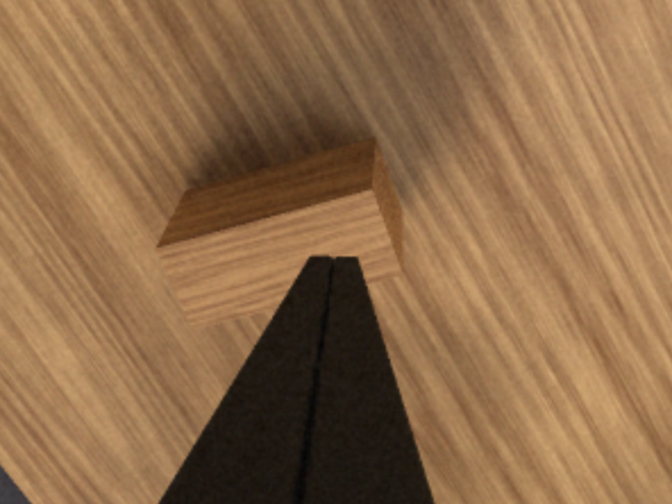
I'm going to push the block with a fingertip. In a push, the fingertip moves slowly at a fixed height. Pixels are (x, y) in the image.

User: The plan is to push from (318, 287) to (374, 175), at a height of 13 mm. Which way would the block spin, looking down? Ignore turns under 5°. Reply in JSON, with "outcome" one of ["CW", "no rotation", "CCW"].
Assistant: {"outcome": "CCW"}
